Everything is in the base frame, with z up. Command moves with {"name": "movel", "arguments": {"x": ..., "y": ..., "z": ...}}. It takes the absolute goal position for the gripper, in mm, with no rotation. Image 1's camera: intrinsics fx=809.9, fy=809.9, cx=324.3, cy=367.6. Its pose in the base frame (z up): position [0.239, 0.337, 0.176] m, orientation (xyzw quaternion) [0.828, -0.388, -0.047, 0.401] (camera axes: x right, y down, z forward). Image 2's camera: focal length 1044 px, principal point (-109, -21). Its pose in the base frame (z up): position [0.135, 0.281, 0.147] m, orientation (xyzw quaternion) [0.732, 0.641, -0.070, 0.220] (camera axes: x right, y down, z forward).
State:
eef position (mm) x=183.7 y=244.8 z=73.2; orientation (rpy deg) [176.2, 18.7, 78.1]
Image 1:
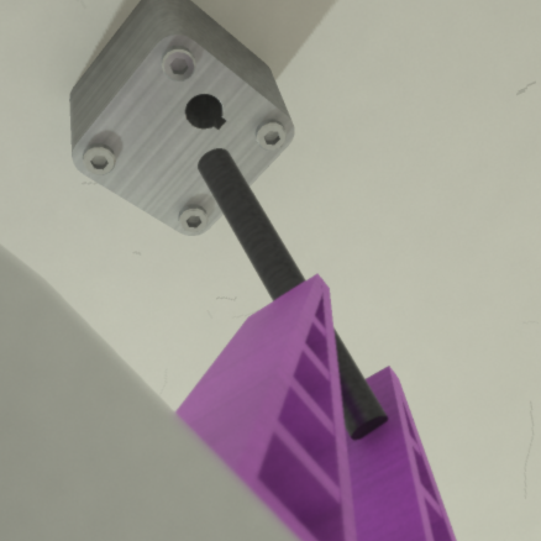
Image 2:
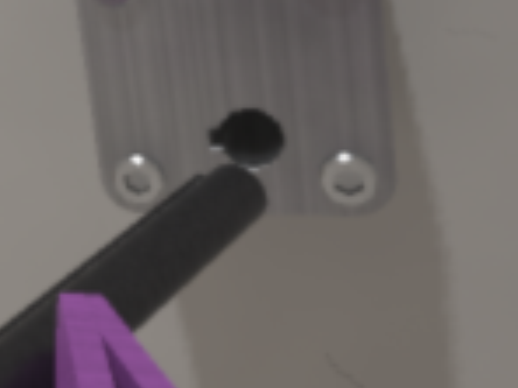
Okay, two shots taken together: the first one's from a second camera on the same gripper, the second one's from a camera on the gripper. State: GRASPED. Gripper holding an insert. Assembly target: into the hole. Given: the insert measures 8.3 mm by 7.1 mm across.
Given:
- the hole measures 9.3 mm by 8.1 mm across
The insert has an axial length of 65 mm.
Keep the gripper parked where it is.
{"name": "movel", "arguments": {"x": 183.7, "y": 244.8, "z": 73.2}}
